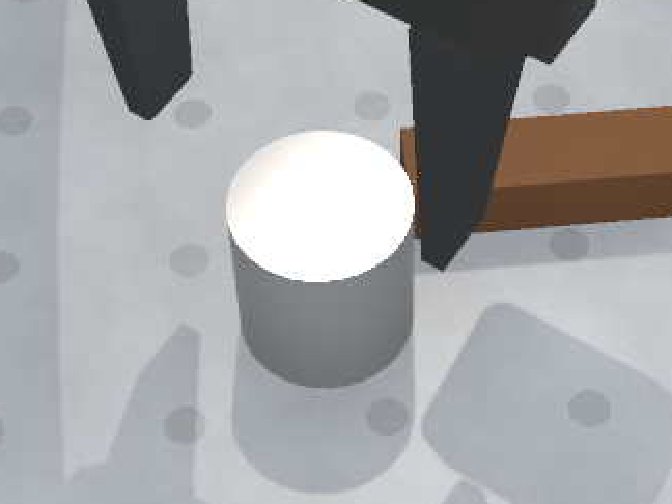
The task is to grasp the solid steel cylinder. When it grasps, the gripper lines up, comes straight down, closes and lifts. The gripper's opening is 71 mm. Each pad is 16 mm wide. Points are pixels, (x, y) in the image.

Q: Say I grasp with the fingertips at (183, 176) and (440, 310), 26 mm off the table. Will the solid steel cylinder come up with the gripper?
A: Yes
